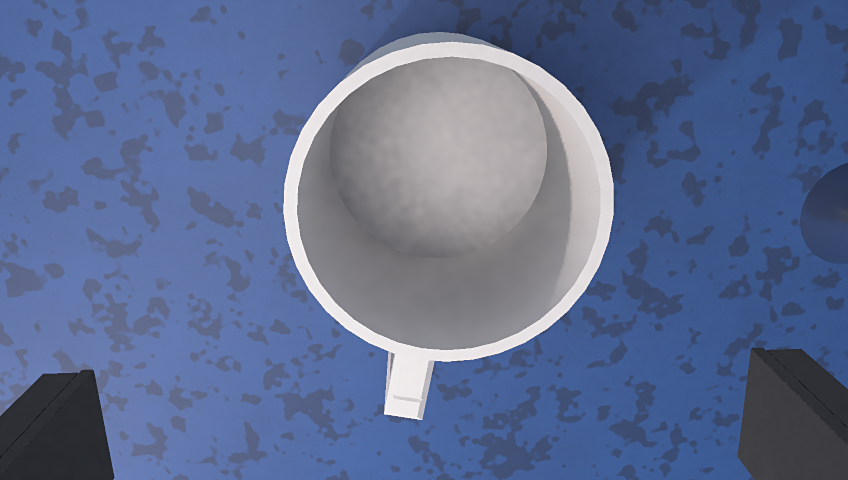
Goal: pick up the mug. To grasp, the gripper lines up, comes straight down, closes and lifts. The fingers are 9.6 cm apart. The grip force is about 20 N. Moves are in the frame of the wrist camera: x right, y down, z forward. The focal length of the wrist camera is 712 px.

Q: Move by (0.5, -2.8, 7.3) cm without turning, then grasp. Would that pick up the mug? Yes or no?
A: No

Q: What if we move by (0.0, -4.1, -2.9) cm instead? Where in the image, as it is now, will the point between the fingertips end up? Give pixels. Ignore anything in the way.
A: (425, 102)
